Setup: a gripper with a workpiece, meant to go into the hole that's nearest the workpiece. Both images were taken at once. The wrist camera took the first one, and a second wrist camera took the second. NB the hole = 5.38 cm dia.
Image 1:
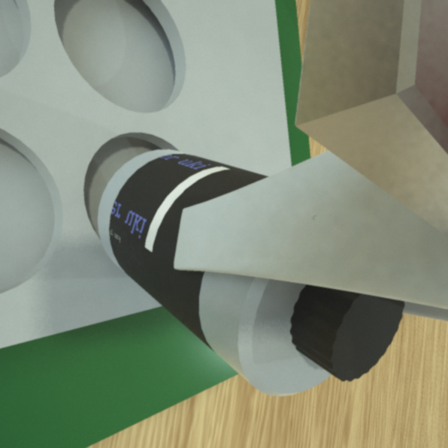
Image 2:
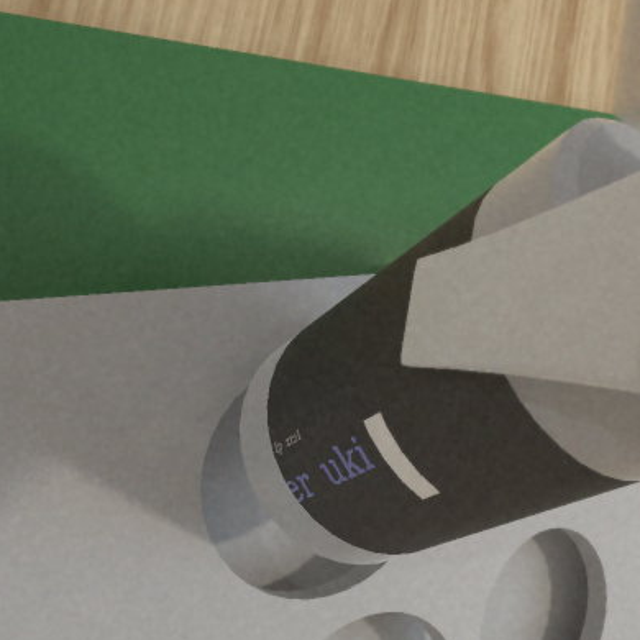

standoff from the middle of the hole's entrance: 10 mm
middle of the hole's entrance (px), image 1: (151, 200)
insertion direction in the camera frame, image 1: [-0.73, 0.00, 0.69]
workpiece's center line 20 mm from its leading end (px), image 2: (410, 415)
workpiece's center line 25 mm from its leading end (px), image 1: (196, 235)
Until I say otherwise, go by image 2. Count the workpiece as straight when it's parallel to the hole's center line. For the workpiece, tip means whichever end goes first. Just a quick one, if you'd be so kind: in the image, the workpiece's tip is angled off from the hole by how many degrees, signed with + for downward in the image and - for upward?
+21°
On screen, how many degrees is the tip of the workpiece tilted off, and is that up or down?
21°, down
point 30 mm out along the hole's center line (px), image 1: (196, 190)
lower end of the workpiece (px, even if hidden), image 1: (162, 216)
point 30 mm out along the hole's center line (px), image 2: (407, 491)
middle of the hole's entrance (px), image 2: (329, 474)
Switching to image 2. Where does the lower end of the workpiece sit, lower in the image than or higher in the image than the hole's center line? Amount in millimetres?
7 mm higher
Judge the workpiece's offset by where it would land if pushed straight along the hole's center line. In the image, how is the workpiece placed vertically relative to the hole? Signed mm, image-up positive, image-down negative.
+7 mm
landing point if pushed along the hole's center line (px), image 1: (149, 218)
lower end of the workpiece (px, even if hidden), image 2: (354, 444)
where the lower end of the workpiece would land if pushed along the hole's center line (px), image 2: (331, 441)
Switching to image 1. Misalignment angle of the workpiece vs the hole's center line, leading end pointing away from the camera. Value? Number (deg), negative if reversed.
10
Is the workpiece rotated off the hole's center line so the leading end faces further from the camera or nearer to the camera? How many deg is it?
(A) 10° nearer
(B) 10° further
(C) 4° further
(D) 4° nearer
B
